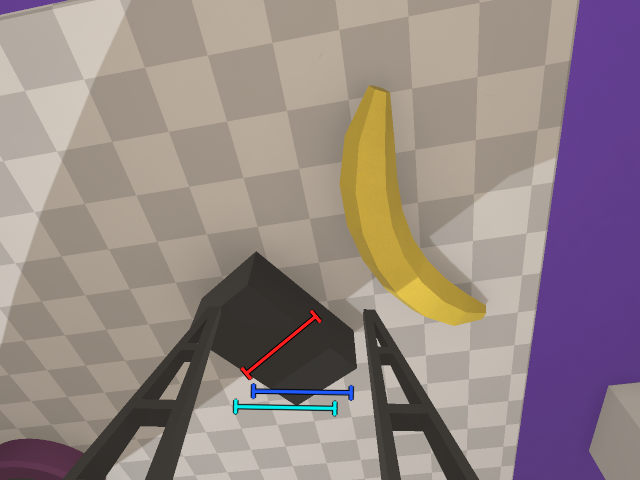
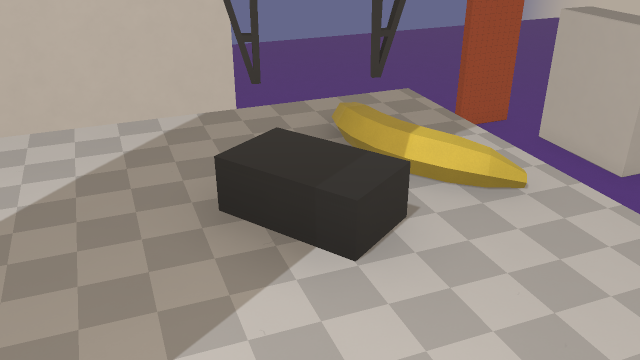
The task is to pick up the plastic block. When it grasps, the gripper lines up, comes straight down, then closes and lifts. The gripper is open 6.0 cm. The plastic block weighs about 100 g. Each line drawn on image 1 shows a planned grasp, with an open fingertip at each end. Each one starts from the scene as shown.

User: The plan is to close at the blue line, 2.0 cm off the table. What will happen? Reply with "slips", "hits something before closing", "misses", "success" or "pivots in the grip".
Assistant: slips

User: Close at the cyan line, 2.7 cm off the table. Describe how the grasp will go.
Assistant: The fingers miss it, and close on air.

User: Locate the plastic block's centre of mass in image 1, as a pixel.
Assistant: [277, 332]
